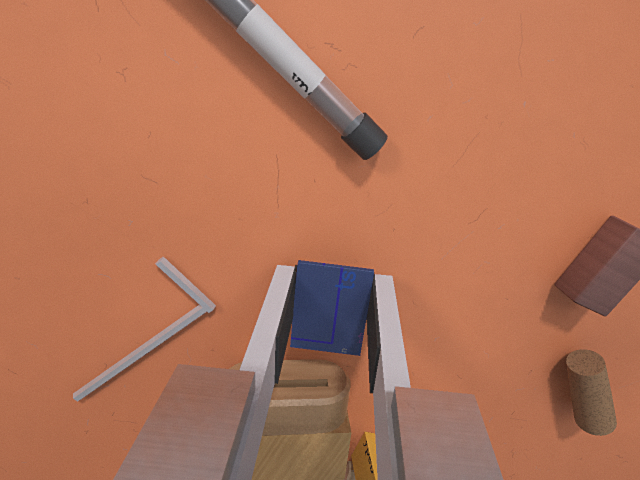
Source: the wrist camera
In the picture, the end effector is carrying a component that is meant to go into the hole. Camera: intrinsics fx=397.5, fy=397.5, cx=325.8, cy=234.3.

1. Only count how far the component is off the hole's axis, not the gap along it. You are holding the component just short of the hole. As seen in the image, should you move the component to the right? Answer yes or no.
No
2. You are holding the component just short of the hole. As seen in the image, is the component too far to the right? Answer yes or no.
Yes
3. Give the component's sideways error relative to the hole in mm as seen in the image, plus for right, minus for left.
+10.5 mm
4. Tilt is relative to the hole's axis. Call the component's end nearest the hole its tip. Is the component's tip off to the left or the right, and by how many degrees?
The left, 2°
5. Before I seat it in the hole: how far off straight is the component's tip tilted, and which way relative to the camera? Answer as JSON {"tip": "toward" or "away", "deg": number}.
{"tip": "toward", "deg": 4}
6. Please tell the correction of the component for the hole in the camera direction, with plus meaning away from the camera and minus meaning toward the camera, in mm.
-1.2 mm
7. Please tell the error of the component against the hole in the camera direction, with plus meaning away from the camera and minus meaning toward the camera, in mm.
+1.2 mm
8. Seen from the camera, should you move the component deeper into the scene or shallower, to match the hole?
Shallower
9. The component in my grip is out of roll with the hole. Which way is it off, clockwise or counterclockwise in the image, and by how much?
Clockwise, by 10°.
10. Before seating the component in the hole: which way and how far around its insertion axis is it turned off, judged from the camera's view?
clockwise 10°
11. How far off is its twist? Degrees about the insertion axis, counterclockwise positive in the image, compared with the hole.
-10
